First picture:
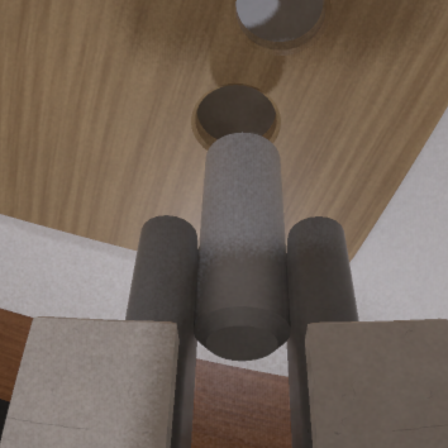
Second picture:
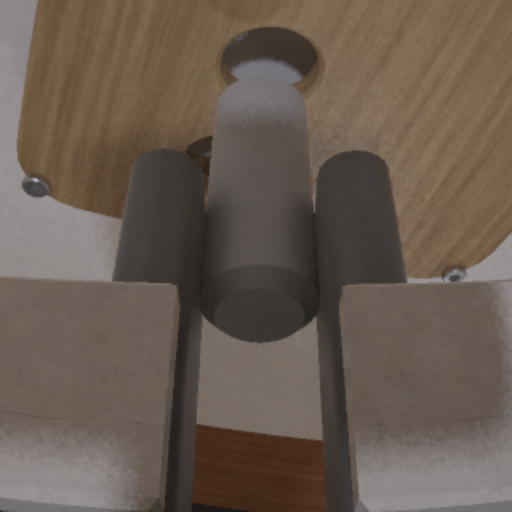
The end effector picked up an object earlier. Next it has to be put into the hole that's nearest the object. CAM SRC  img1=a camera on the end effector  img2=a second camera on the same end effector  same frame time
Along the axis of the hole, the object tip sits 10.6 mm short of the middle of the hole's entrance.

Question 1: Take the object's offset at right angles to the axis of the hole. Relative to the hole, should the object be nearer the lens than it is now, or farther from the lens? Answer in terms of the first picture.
Nearer
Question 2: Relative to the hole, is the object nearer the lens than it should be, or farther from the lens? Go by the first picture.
Farther
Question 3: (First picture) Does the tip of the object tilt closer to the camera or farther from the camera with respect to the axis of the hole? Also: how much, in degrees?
6 deg closer
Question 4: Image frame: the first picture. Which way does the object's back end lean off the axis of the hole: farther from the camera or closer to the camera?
farther
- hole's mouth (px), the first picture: (236,123)
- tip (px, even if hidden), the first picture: (243,155)
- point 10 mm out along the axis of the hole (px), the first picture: (235,149)
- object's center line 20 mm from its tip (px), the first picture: (242,230)
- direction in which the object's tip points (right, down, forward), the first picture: [-0.01, -0.70, 0.72]
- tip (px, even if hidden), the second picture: (260,106)
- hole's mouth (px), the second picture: (270,70)
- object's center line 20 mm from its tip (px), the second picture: (260,189)
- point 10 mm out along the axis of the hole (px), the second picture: (270,108)
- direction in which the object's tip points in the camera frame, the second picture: [-0.01, -0.59, 0.80]
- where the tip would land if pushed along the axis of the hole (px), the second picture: (261,65)
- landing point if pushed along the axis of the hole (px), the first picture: (243,127)
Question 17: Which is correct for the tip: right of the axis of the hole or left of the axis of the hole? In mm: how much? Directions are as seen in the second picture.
1.6 mm left
